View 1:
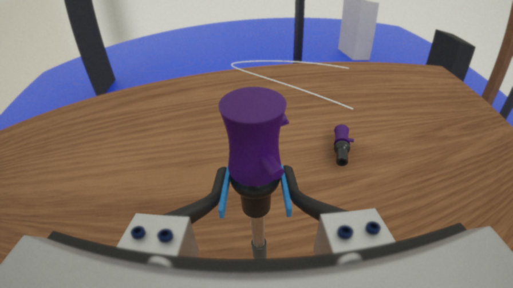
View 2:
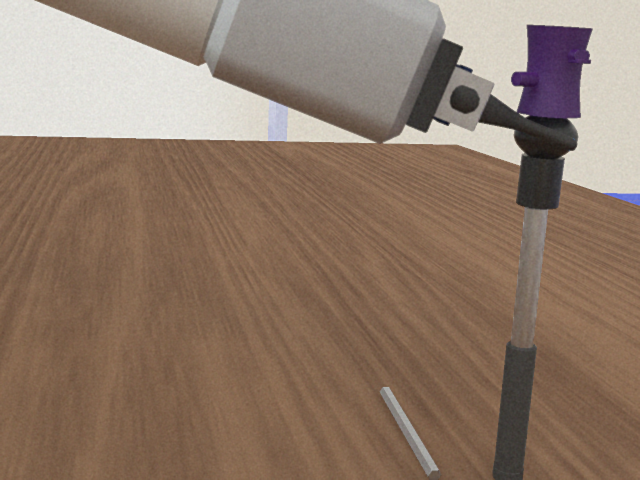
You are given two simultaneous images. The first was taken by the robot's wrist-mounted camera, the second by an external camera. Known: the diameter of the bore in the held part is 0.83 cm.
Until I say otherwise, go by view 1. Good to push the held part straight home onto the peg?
Yes. It's lined up and straight, so push it straight on.
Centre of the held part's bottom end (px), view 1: (256, 206)
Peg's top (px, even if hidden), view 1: (256, 207)
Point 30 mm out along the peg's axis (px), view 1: (253, 167)
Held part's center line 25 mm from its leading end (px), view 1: (254, 173)
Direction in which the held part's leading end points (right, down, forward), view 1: [0.02, 0.74, 0.68]
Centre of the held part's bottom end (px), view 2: (536, 205)
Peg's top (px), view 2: (536, 207)
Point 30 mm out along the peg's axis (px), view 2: (546, 117)
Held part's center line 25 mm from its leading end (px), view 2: (546, 130)
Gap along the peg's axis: 0.09 cm
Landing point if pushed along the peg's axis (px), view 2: (536, 207)
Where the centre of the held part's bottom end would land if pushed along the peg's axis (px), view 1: (256, 206)
